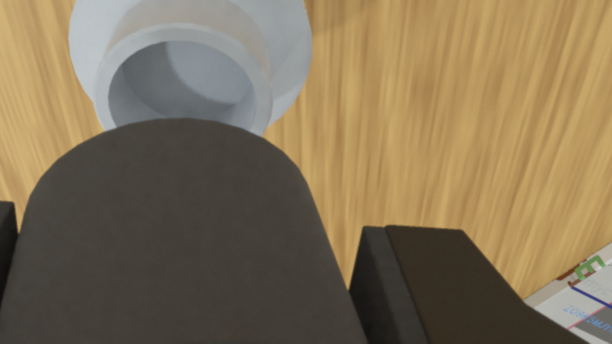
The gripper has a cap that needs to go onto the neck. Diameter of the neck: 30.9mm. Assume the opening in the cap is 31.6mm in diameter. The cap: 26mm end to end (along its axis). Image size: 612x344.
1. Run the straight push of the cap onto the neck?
Not yet. Tilt the cap's tail end 8.4° left, pivoting on its leading end. Shift the cap 1.0 mm left. Then guide it straight on.
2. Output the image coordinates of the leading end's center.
[172, 232]
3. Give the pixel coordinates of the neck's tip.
[182, 106]
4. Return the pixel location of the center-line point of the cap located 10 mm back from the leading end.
[176, 301]
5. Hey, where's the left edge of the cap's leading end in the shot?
[23, 229]
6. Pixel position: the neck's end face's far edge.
[173, 170]
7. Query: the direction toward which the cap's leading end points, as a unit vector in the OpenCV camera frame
[-0.10, -0.54, 0.84]
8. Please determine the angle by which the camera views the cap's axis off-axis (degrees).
48.0°
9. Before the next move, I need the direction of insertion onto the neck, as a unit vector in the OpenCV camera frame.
[0.05, -0.54, 0.84]
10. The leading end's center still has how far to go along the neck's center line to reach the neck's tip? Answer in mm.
27.7 mm
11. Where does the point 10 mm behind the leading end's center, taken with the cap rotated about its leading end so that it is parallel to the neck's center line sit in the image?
[163, 301]
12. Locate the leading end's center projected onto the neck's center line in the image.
[163, 231]
